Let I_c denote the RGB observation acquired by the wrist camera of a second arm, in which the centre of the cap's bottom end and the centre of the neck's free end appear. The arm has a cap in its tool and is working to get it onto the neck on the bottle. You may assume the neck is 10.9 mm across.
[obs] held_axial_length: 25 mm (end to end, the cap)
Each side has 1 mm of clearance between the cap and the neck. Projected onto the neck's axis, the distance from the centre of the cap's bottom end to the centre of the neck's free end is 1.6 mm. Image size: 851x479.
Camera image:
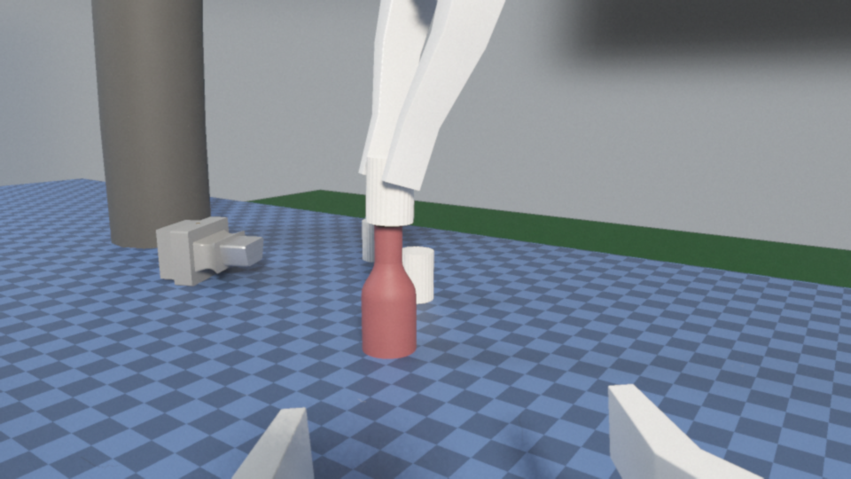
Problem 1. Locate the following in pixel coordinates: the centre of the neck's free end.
(388, 224)

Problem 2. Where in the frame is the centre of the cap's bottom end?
(389, 221)

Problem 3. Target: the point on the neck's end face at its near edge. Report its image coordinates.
(388, 227)

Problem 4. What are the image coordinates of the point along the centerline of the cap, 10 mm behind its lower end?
(390, 195)

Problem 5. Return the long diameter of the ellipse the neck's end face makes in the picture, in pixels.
28

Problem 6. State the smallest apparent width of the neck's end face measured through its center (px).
6

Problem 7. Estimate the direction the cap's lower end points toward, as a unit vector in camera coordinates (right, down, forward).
[-0.04, 0.98, 0.22]

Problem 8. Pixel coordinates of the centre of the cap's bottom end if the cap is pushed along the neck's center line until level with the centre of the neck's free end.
(389, 225)

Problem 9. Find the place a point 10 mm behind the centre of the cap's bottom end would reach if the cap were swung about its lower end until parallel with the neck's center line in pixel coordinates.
(389, 195)

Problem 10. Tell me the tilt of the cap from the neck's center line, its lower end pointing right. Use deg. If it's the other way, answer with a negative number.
-2
